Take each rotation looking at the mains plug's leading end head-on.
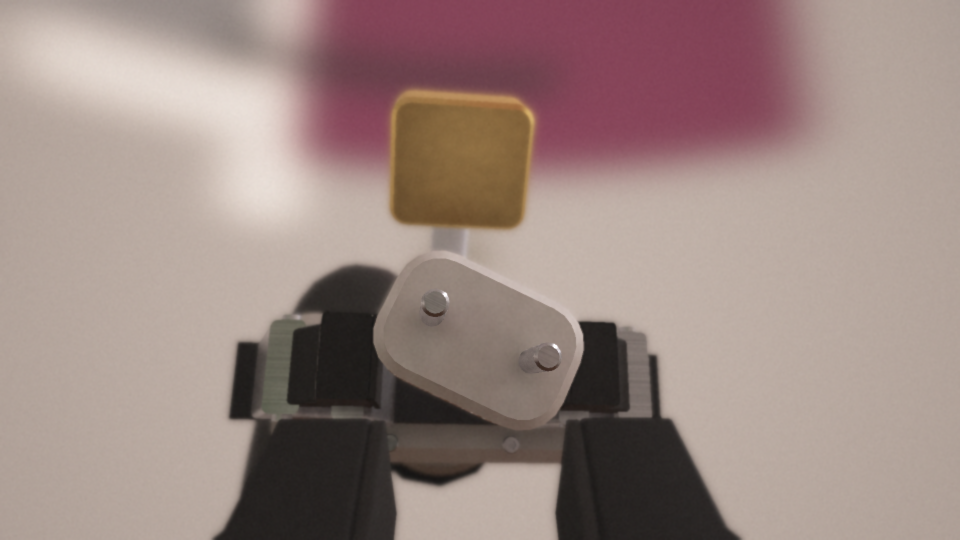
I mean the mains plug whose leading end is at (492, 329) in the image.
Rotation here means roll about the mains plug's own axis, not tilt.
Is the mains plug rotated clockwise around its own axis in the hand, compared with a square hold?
yes

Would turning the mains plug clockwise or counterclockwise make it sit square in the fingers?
counterclockwise
